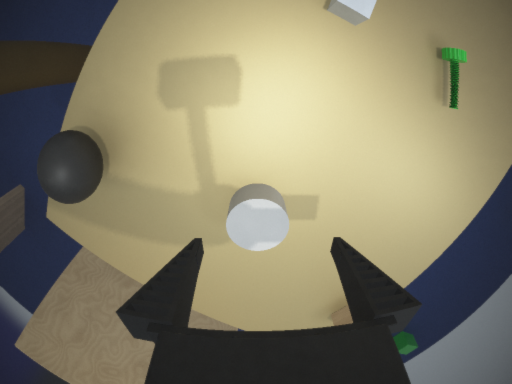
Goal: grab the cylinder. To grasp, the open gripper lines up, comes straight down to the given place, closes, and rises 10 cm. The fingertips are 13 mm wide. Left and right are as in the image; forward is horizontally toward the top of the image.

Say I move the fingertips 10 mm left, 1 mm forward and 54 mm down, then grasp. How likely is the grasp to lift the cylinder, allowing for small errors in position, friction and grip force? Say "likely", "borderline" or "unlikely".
borderline
